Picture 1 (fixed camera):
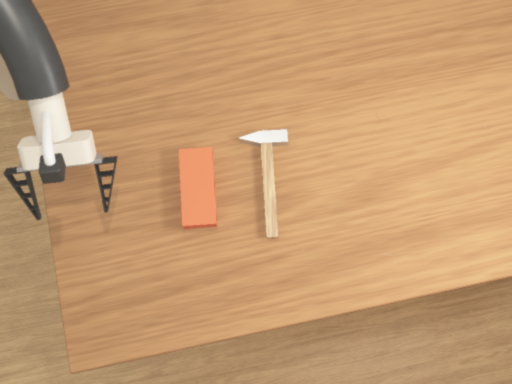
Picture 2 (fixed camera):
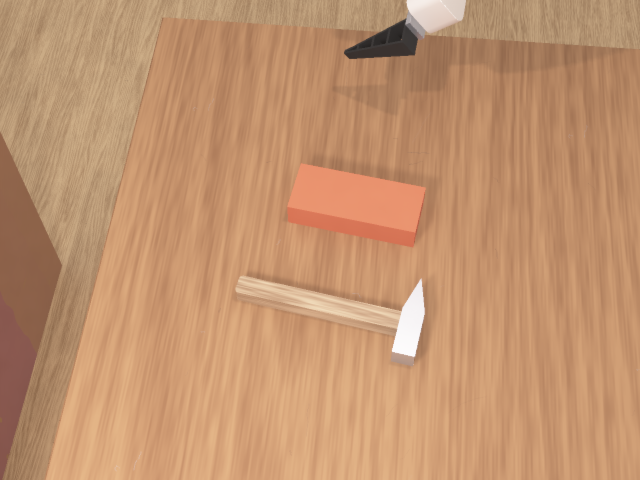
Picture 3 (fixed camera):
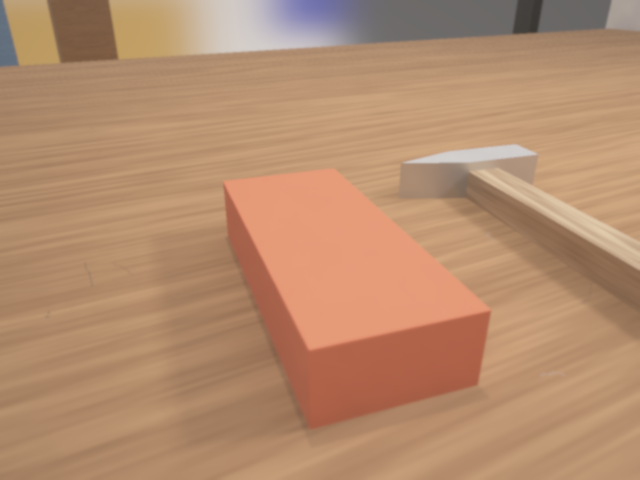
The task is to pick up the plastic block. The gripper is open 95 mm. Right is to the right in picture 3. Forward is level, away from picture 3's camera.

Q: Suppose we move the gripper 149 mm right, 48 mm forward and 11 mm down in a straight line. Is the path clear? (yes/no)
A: yes
